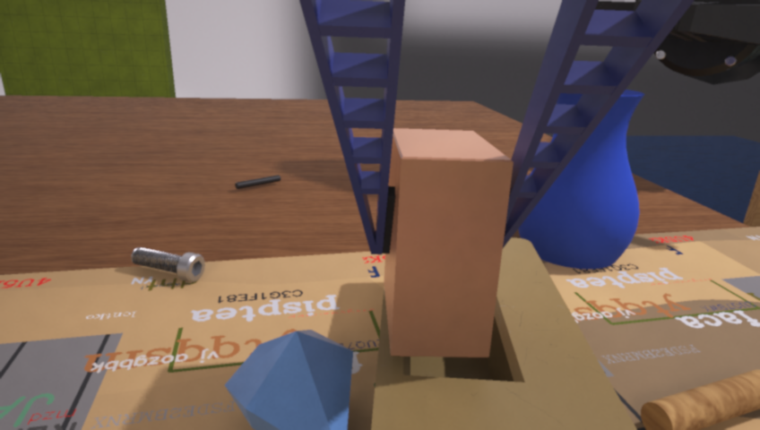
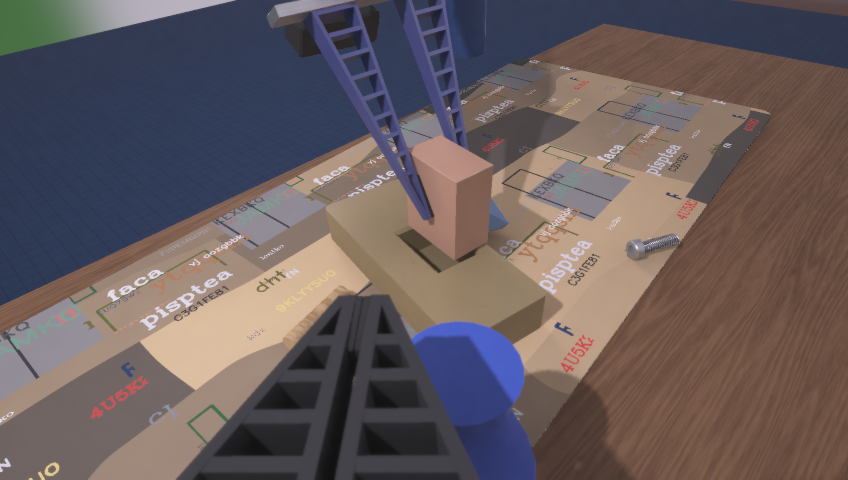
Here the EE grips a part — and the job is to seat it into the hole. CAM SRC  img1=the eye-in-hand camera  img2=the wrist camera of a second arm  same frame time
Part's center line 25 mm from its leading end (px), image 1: [435, 238]
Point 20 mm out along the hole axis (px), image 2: [435, 214]
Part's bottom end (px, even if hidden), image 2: [447, 233]
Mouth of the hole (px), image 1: [455, 326]
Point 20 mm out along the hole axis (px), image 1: [461, 266]
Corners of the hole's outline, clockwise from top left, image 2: [397, 232], [433, 217], [476, 251], [438, 270]
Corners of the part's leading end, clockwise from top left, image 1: [385, 284], [458, 286], [486, 357], [392, 356]
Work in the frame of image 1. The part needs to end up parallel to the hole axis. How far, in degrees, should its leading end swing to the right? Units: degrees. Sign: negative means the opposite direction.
0
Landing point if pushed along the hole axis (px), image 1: [428, 324]
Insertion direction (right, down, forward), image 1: [-0.03, 0.93, 0.36]
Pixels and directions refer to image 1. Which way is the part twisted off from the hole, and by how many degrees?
Counterclockwise, 5°
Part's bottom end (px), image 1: [429, 316]
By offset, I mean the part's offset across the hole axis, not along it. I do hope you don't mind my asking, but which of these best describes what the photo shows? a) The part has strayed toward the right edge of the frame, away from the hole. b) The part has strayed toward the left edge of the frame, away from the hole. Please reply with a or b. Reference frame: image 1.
b
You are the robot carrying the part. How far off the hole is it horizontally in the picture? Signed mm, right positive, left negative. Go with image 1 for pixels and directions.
-8 mm
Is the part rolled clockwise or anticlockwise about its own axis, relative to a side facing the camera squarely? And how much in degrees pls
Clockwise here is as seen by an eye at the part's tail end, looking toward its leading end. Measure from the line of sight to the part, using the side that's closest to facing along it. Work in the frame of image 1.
10° anticlockwise
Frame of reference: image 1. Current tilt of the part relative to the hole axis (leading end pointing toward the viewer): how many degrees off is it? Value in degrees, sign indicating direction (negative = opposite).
2
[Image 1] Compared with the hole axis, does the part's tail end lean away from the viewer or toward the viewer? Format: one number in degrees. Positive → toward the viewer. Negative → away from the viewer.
-2
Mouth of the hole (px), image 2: [435, 241]
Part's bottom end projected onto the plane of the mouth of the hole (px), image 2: [447, 237]
